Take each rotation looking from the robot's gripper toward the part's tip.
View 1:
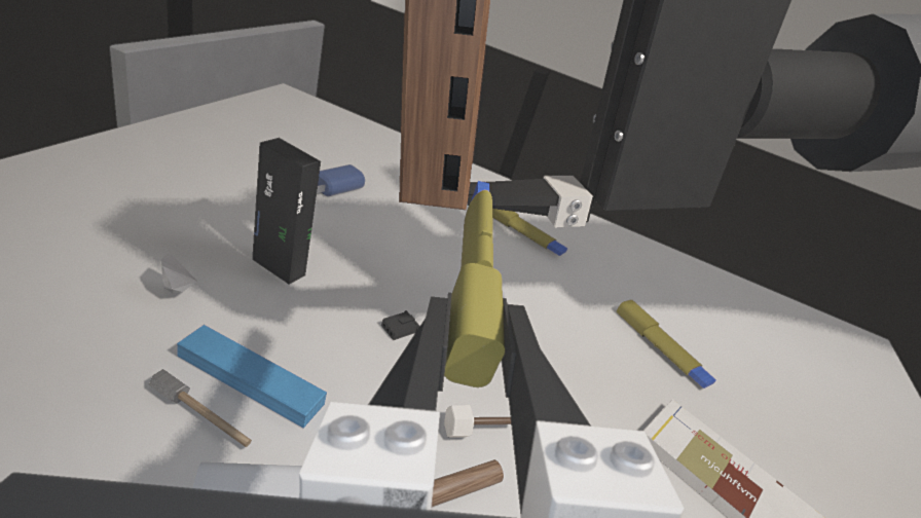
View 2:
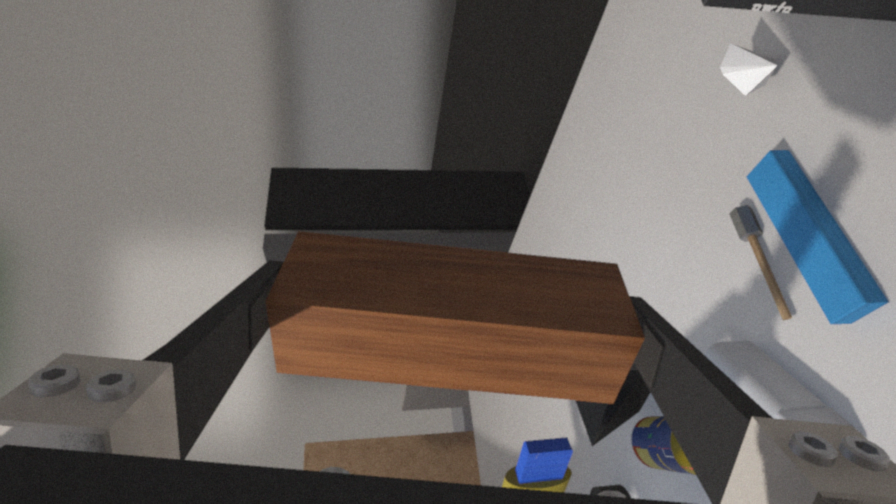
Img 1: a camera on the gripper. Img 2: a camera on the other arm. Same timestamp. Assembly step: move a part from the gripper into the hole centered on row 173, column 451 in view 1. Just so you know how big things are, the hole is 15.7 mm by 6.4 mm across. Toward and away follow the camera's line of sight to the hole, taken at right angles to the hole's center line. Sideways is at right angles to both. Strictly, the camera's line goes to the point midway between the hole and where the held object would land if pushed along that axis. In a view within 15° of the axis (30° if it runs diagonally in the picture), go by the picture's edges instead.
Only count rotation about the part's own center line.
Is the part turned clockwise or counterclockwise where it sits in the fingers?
clockwise

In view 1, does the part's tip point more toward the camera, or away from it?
away

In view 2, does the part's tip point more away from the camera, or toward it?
toward

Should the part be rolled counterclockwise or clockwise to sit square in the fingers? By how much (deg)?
counterclockwise, 11.0°
